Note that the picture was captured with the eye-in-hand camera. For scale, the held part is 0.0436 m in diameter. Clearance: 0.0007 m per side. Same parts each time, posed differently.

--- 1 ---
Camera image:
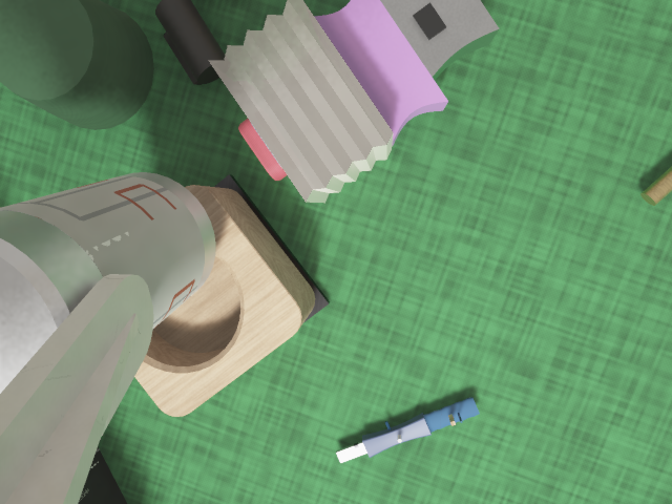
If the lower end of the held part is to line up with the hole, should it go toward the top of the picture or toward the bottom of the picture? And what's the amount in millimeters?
down, 24 mm
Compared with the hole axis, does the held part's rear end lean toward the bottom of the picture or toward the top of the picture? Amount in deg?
down, 10°
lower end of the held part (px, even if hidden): x=154, y=238
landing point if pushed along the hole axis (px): x=170, y=236
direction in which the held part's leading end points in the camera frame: [0.16, -0.29, 0.94]

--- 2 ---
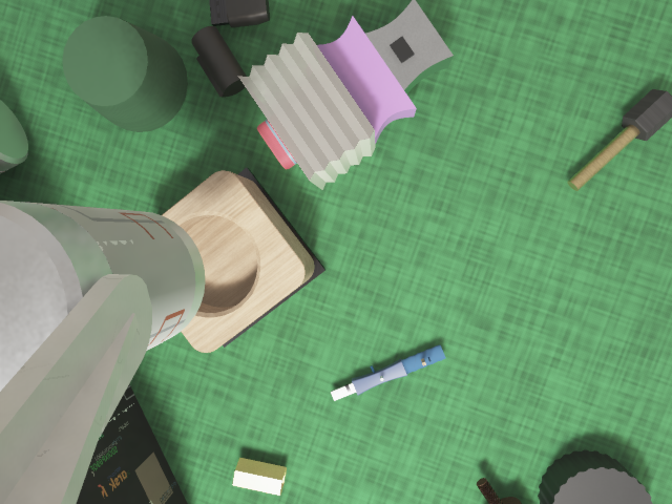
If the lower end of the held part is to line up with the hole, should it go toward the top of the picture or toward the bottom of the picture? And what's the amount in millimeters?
0 mm
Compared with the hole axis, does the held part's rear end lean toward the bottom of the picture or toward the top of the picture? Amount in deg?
0°
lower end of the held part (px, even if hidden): x=142, y=277
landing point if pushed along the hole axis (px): x=208, y=264
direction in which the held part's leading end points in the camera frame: [0.08, -0.04, 1.00]

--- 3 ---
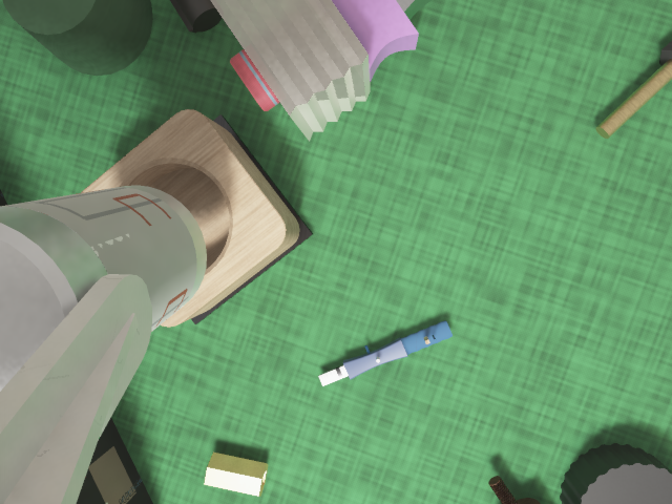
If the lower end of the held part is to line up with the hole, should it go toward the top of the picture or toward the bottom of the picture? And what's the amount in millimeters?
up, 10 mm
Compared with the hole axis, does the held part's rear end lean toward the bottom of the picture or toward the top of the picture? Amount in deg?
down, 9°
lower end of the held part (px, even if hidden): x=144, y=251
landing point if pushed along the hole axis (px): x=178, y=248
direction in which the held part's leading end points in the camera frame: [0.10, -0.21, 0.97]
